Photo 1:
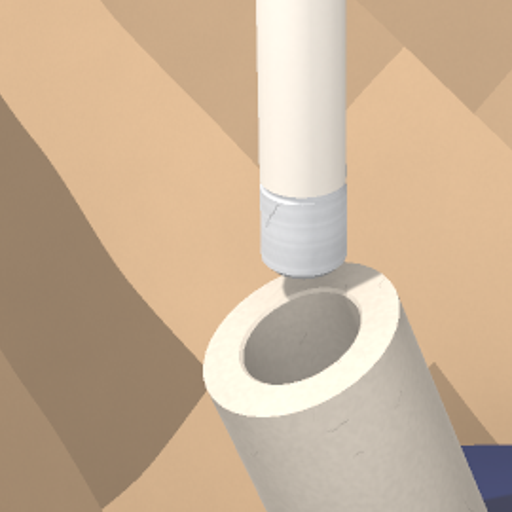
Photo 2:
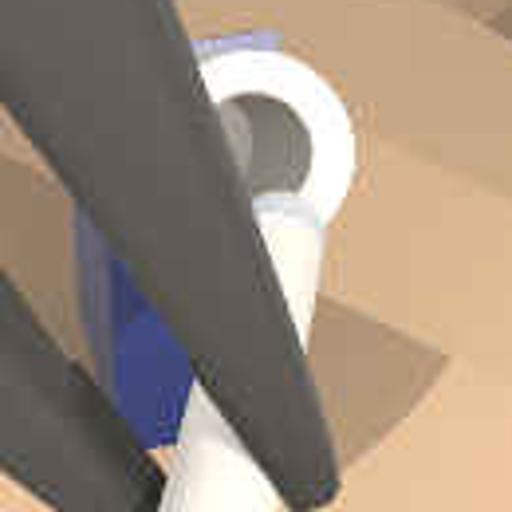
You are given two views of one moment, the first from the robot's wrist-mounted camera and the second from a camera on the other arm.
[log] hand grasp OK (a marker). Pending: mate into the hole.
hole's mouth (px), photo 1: (300, 333)
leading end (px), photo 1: (304, 260)
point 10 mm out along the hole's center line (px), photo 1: (271, 270)
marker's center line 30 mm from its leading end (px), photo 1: (301, 43)
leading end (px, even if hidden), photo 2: (280, 231)
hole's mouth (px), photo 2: (252, 154)
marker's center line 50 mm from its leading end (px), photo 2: (249, 374)
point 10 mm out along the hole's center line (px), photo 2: (267, 156)
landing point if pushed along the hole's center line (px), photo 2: (276, 229)
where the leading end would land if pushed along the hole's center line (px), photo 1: (312, 279)

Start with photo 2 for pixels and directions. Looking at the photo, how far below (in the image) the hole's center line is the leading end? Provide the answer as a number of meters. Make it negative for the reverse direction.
0.0097

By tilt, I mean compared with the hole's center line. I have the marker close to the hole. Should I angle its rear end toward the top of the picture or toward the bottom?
Top

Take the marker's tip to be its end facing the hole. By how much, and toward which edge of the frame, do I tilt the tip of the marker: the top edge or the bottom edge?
14.6° toward the bottom edge

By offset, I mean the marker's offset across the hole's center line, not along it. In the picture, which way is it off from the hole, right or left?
right

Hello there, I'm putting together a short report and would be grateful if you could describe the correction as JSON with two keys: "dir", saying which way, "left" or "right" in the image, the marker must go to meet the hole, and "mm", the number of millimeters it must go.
{"dir": "left", "mm": 3.0}

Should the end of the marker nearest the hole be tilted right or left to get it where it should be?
left

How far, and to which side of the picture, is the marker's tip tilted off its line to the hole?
14.5° to the right

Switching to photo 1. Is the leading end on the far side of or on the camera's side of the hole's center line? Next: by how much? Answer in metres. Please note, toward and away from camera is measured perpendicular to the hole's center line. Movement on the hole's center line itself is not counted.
far side, 0.0092 m
